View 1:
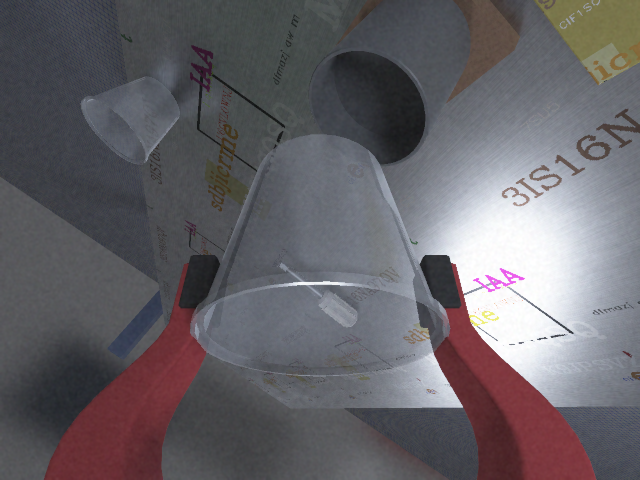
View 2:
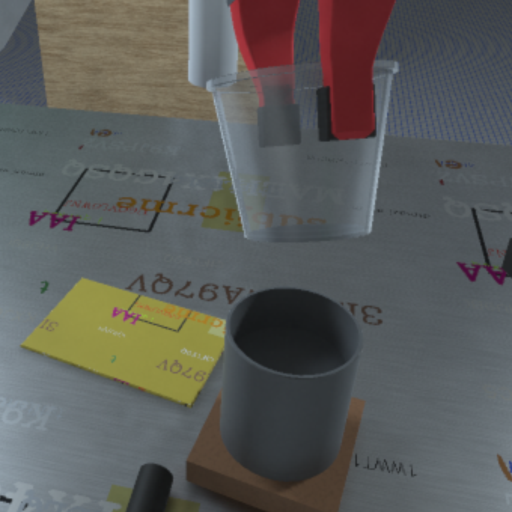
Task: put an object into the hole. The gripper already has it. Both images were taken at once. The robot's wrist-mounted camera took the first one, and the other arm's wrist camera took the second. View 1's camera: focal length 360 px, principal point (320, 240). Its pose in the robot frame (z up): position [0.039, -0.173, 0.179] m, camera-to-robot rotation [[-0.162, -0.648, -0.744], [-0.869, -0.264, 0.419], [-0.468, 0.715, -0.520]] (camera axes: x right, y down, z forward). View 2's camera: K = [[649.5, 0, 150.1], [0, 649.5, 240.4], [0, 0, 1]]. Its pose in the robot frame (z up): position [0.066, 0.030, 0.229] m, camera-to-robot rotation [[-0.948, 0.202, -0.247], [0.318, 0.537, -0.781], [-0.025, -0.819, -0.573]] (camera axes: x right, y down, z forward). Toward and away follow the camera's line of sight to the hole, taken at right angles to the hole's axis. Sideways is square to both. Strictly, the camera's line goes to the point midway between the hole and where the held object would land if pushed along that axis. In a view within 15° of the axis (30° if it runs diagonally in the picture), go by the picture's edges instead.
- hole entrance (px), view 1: (364, 114)
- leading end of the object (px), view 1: (320, 185)
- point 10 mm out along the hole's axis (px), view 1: (353, 129)
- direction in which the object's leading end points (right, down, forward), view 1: [0.00, -0.81, 0.58]
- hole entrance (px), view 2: (293, 328)
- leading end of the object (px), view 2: (306, 233)
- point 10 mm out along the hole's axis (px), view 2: (296, 307)
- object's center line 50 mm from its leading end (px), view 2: (299, 76)
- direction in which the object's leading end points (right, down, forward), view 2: [0.08, 0.99, 0.13]
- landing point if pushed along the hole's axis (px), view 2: (294, 324)
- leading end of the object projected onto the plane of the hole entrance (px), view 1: (369, 118)
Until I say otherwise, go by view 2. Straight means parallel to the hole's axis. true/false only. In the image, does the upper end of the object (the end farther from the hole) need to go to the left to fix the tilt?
false
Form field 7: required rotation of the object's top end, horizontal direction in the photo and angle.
Right, 10°
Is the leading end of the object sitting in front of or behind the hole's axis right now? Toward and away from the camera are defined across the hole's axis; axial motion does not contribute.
behind
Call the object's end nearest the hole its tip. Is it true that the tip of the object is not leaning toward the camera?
No
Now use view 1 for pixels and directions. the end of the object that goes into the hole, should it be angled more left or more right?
right
